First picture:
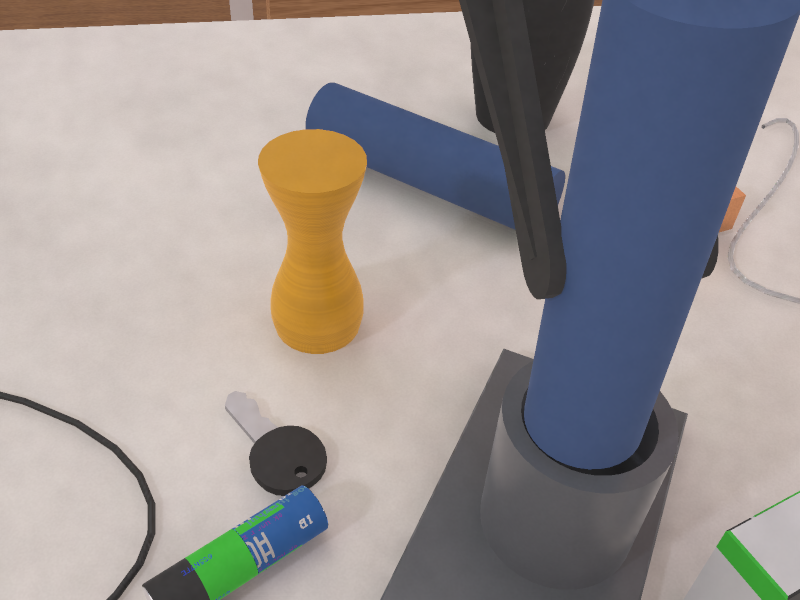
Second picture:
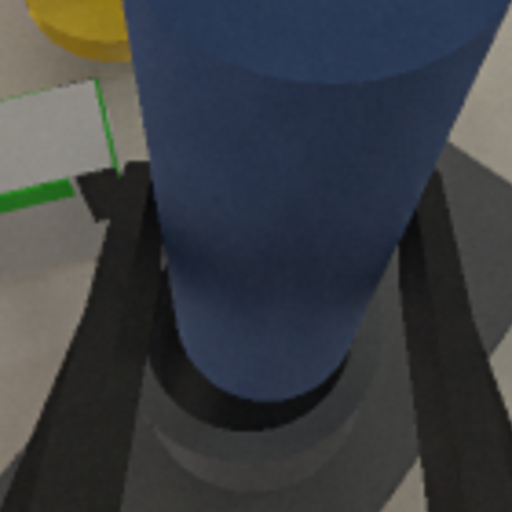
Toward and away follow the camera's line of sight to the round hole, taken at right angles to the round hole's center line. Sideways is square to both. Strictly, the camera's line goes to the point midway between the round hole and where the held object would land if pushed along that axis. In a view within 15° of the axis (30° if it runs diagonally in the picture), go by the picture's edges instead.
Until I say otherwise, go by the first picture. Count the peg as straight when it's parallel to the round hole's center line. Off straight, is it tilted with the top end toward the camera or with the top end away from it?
Top toward
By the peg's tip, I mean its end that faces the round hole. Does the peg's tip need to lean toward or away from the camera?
It needs to lean toward the camera.
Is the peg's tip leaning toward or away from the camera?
It's leaning away from the camera.
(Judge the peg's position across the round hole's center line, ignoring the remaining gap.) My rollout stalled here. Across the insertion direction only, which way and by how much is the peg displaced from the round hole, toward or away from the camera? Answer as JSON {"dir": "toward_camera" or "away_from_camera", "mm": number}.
{"dir": "toward_camera", "mm": 3.2}
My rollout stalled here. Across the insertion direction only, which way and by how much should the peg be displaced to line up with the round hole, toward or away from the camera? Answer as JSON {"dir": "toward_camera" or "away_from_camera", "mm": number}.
{"dir": "away_from_camera", "mm": 3.2}
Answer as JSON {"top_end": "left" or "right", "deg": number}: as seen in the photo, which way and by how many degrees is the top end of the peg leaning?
{"top_end": "left", "deg": 1.6}
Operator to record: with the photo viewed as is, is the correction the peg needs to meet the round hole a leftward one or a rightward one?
Rightward
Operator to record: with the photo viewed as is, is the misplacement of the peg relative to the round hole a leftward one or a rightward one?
Leftward
